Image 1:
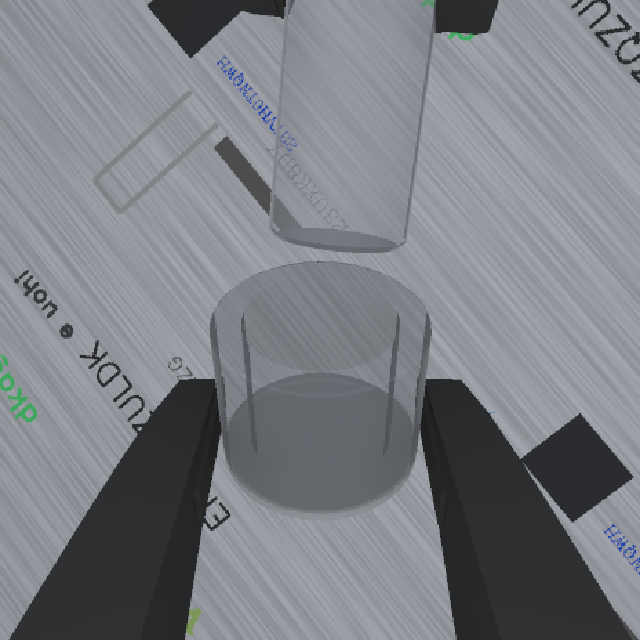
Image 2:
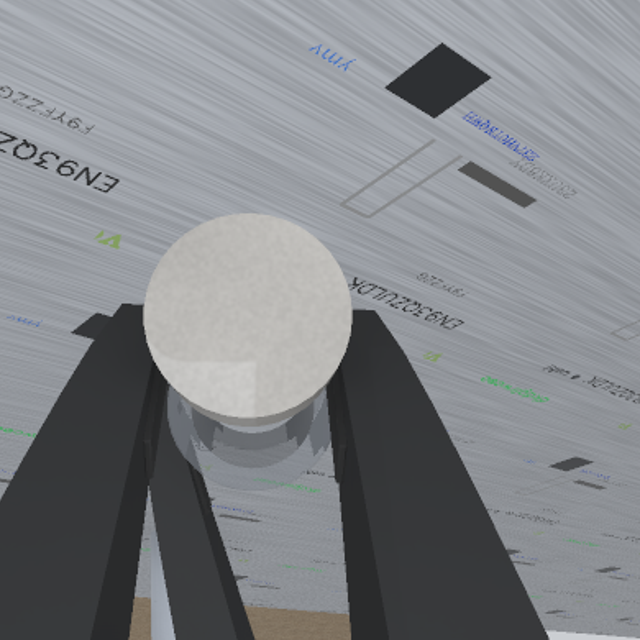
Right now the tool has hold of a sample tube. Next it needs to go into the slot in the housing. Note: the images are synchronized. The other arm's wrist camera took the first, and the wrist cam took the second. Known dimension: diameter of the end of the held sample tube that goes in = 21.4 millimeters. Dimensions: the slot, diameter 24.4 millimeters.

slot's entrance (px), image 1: [320, 319]
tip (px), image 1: [337, 239]
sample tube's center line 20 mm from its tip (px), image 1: [351, 104]
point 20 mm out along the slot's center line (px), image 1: [320, 201]
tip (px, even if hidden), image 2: [252, 374]
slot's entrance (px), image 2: [252, 408]
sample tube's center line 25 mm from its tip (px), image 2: [250, 352]
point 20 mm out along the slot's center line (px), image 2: [252, 438]
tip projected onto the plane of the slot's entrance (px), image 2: [252, 364]
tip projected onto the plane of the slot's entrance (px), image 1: [336, 288]
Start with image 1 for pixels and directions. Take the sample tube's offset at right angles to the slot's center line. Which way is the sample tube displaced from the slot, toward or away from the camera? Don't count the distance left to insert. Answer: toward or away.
away
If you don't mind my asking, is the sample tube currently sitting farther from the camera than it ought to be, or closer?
farther
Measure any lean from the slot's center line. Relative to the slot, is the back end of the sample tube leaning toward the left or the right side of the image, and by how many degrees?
Toward the right side, 5 degrees
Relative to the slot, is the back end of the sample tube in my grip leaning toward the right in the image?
Yes
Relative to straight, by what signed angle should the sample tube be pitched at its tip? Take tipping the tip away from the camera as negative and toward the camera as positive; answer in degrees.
-20°
